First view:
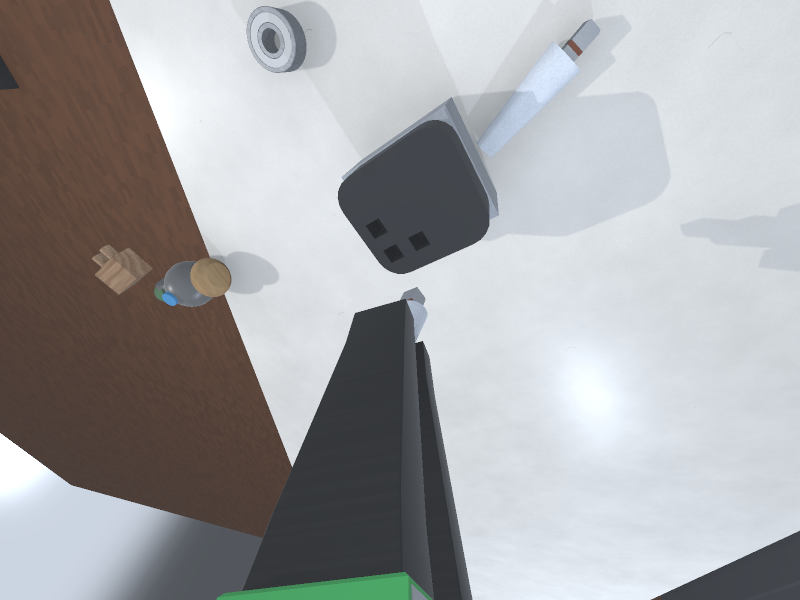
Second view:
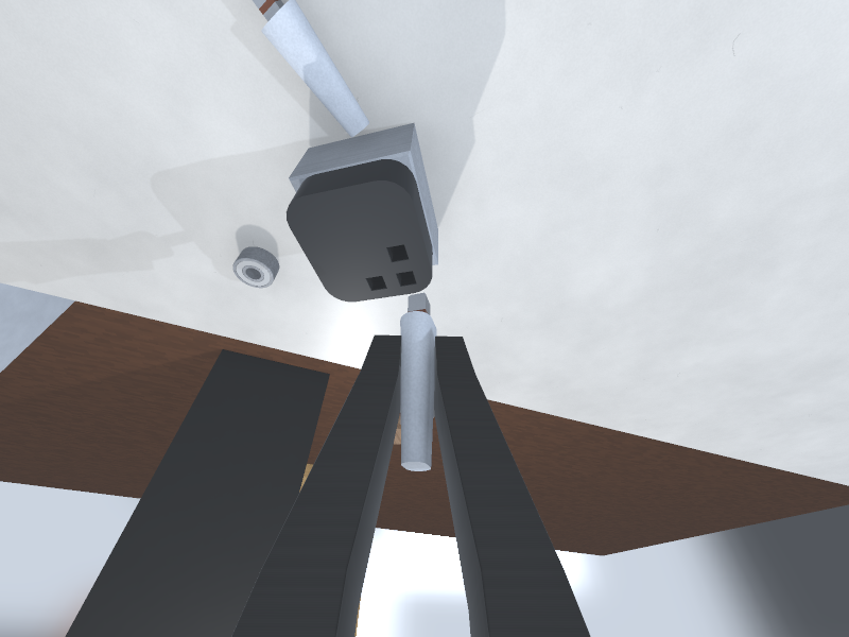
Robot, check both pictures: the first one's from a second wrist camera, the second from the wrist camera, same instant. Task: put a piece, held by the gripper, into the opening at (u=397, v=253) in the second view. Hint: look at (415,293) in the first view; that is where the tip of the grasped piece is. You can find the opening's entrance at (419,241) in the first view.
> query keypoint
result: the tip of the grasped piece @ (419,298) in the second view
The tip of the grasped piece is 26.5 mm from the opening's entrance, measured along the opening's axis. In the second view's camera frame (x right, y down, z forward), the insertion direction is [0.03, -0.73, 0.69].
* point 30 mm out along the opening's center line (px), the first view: (406,277)
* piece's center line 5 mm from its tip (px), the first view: (412,301)
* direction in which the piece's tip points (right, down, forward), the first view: [0.30, -0.63, 0.72]
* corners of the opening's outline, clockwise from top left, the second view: (386,248), (403,245), (408,259), (391,262)
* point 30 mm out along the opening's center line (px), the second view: (390,303)
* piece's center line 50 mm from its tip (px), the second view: (416,433)
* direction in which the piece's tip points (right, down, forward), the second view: [0.01, -0.80, 0.60]
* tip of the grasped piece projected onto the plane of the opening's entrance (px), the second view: (421,255)
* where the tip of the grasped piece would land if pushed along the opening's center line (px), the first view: (425,260)
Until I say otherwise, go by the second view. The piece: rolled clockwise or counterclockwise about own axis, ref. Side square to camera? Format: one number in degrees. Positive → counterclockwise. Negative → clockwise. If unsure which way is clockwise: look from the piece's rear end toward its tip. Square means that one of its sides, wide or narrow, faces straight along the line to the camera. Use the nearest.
16.8
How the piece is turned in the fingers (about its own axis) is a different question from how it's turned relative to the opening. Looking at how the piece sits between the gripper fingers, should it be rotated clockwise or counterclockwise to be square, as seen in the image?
Clockwise
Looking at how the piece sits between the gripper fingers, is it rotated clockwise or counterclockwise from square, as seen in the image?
Counterclockwise
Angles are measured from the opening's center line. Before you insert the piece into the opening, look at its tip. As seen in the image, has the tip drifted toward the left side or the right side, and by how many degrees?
The left side, 2.1 degrees
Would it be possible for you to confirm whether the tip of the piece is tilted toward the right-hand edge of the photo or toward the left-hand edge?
It is tilted toward the left-hand edge.
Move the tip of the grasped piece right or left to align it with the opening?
left
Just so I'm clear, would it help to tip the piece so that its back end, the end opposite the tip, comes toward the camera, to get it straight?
Yes
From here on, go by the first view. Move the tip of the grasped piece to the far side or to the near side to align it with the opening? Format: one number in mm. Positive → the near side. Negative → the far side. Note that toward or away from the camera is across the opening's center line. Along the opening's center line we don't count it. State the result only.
8.8
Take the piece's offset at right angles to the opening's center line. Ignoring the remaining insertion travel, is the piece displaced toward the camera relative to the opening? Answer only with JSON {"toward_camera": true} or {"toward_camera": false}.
{"toward_camera": false}
